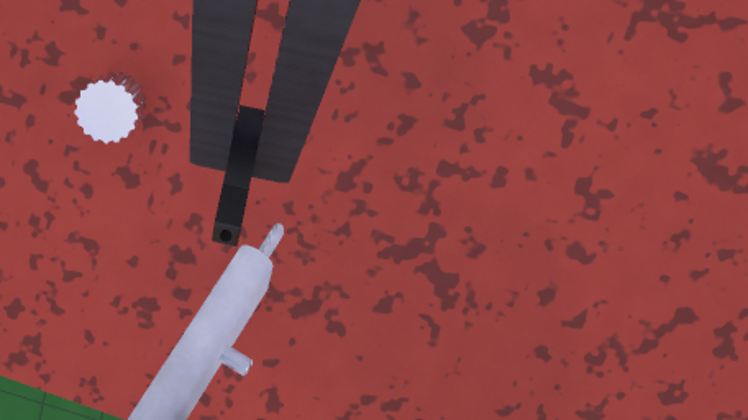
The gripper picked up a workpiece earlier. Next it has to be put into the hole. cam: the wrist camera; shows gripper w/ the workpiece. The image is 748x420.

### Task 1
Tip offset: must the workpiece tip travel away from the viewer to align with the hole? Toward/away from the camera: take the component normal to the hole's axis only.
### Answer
Yes
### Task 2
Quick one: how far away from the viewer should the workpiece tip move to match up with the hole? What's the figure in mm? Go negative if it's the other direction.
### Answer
30.5
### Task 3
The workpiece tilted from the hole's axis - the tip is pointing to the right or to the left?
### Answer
Right
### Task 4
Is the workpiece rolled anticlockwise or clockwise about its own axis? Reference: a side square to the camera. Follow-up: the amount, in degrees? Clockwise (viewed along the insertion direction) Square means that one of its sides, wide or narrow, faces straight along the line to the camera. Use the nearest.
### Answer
8° anticlockwise
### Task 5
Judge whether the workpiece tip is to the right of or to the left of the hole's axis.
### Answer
Right
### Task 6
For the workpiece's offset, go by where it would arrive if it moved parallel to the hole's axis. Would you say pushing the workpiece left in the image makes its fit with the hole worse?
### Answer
No
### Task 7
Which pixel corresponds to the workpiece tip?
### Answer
(278, 230)
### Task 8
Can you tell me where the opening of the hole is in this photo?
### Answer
(225, 235)
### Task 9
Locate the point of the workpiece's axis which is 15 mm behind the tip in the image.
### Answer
(221, 320)
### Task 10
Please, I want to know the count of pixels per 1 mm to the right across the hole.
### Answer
6.0
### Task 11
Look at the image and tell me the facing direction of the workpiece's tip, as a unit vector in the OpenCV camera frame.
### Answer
[0.54, -0.72, 0.44]
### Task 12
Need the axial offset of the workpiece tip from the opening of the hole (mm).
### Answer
11.6
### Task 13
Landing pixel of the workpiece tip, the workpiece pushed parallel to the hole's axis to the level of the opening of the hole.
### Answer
(291, 156)
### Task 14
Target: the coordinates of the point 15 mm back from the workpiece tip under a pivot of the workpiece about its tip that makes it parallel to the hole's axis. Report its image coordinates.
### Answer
(259, 335)
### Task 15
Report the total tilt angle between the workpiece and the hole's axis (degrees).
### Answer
20
